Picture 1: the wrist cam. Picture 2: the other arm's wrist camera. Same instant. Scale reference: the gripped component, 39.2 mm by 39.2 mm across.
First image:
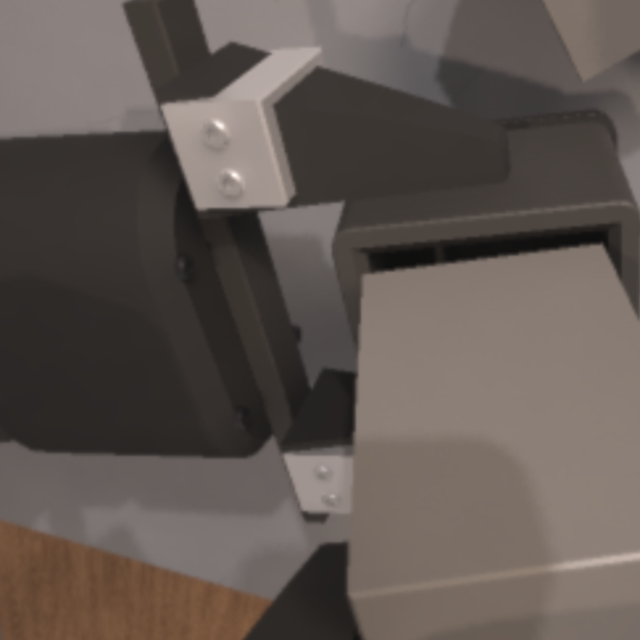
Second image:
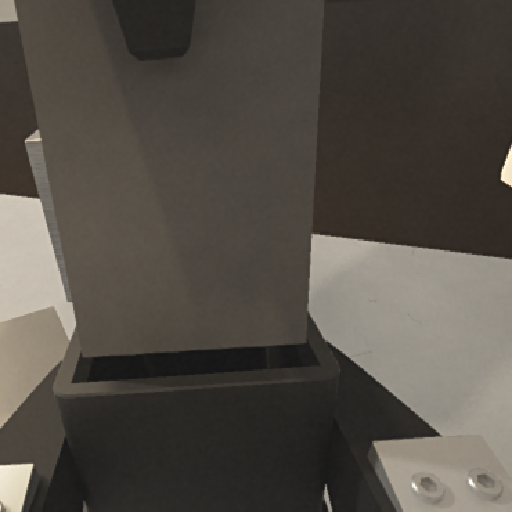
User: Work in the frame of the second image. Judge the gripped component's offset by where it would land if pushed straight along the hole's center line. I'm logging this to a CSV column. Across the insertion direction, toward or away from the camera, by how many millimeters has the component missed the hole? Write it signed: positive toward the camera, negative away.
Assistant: 1.0
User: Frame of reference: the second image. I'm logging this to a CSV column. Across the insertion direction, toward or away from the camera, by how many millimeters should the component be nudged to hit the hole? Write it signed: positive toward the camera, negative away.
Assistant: -1.0
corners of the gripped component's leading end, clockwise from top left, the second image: (115, 280), (262, 270), (302, 343), (86, 357)
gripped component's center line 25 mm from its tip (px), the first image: (509, 447)
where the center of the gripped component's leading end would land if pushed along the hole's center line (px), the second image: (191, 314)
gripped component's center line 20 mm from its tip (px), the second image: (184, 215)
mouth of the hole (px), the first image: (498, 350)
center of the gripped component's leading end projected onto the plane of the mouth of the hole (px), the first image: (493, 352)
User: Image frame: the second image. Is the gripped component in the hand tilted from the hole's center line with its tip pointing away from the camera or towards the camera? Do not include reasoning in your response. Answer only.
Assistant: towards
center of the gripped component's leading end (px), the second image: (190, 306)
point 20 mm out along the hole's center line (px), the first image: (501, 418)
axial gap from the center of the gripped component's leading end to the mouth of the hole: 2.0 mm
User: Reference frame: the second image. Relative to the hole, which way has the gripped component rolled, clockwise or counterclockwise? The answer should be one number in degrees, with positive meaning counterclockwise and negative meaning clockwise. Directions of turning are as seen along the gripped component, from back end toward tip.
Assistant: -1
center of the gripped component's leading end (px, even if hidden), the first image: (493, 359)
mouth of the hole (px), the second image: (189, 312)
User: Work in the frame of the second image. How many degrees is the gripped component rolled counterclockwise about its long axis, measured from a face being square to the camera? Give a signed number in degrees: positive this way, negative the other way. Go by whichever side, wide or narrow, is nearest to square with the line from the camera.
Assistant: 0
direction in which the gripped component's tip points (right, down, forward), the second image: [0.08, 0.91, 0.40]
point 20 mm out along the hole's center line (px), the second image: (182, 225)
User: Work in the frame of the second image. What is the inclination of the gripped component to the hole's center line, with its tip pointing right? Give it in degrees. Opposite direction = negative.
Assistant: 0
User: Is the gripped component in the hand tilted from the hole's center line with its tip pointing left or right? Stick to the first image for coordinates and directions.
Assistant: left
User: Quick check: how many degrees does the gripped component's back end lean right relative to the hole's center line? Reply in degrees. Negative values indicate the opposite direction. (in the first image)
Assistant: 5
